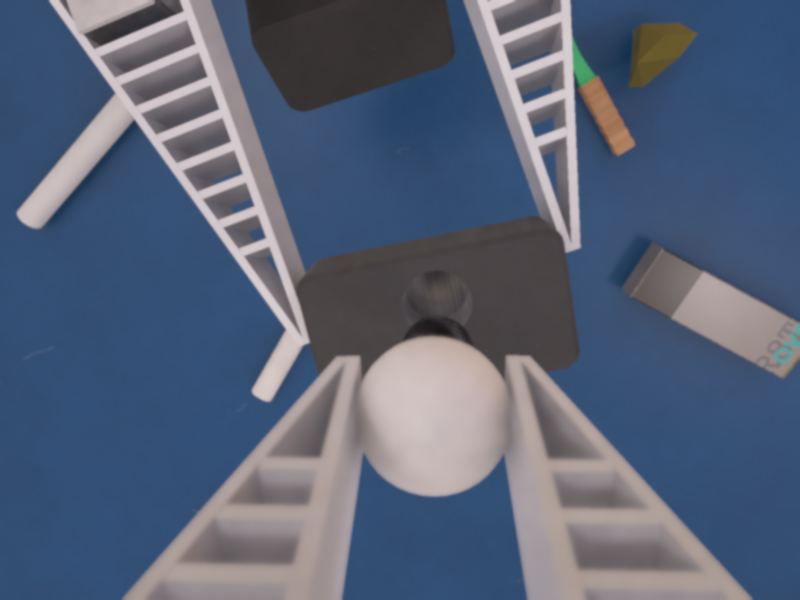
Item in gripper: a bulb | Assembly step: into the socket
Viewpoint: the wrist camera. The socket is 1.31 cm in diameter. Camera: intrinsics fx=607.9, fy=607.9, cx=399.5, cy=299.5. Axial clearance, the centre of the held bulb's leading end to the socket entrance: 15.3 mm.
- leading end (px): [437, 348]
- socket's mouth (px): [437, 304]
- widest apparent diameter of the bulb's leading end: 70 px
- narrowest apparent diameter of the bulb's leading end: 65 px
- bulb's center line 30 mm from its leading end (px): [431, 434]
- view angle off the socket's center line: 16°
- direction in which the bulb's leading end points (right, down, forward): [0.08, -0.26, 0.96]
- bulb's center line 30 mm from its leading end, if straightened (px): [439, 437]
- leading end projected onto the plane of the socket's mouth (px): [436, 320]

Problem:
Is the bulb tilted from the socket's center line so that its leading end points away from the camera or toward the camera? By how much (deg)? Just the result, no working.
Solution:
away, 1°

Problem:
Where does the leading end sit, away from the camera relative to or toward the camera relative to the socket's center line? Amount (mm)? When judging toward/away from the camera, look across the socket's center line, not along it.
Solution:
away, 3 mm

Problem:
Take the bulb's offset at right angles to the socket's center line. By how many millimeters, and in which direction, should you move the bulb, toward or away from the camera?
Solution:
3 mm toward the camera

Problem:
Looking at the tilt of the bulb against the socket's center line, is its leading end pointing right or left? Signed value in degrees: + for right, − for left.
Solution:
2
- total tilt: 2°
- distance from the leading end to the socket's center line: 3 mm
